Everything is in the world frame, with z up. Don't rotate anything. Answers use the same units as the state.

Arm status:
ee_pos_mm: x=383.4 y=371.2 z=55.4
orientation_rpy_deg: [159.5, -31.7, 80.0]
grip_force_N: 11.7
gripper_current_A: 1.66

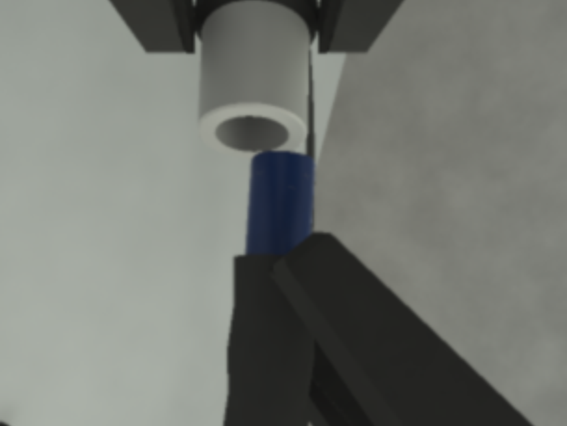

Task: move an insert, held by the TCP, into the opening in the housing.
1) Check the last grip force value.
11.7 N
